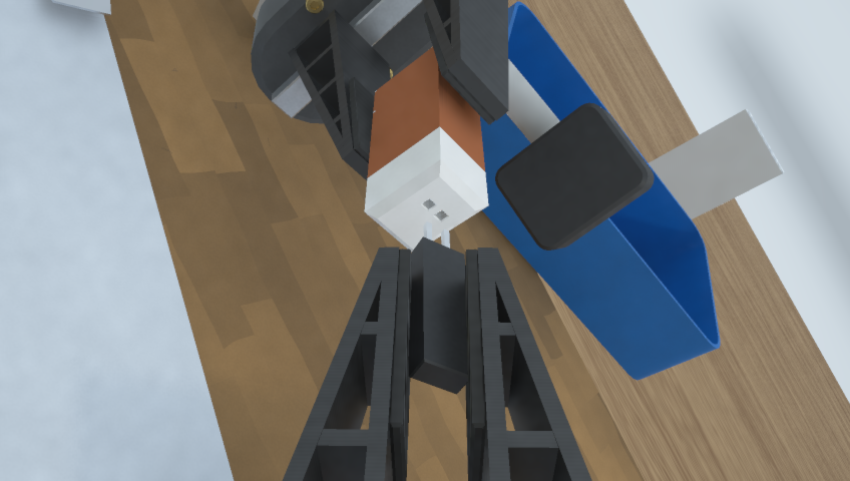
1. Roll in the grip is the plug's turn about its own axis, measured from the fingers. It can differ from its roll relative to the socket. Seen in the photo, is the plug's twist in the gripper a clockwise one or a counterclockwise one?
It's a clockwise twist.

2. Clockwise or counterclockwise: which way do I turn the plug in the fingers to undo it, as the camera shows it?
counterclockwise

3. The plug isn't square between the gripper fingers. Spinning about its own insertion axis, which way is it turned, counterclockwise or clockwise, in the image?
clockwise

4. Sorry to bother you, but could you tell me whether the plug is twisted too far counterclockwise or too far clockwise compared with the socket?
Counterclockwise

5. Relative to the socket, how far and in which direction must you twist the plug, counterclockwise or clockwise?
Twist it 20° clockwise.

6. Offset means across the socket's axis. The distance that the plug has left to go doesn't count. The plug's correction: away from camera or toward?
Away from the camera.

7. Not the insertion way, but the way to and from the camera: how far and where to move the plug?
1.4 mm farther from the camera

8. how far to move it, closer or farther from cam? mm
farther, 1.4 mm

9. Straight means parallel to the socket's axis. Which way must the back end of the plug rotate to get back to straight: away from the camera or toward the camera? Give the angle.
Away from the camera, 2°
